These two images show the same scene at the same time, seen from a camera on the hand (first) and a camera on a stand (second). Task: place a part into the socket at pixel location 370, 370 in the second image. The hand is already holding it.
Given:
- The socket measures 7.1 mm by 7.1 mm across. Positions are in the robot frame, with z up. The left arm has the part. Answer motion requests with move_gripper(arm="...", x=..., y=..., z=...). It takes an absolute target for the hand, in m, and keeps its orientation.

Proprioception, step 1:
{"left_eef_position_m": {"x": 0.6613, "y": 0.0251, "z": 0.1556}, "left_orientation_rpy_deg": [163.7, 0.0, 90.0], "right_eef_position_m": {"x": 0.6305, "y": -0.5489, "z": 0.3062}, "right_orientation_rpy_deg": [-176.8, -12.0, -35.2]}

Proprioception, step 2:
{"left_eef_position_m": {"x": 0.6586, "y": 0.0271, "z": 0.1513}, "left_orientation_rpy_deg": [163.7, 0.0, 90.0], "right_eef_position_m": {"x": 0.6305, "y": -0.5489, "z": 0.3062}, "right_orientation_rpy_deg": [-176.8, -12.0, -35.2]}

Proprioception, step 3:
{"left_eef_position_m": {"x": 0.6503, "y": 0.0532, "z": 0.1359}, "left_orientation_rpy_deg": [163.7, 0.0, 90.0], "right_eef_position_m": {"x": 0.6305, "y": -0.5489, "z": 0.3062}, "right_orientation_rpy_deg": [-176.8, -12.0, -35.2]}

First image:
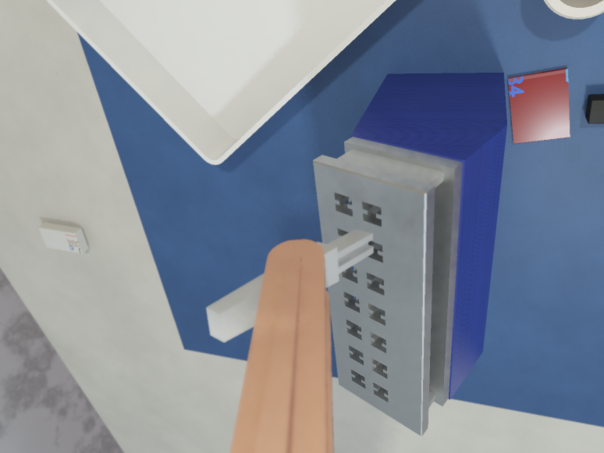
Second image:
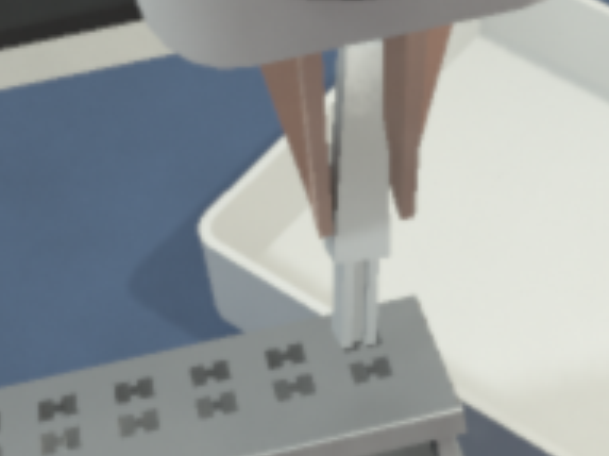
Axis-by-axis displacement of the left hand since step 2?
{"x": -0.0083, "y": 0.0261, "z": -0.0154}
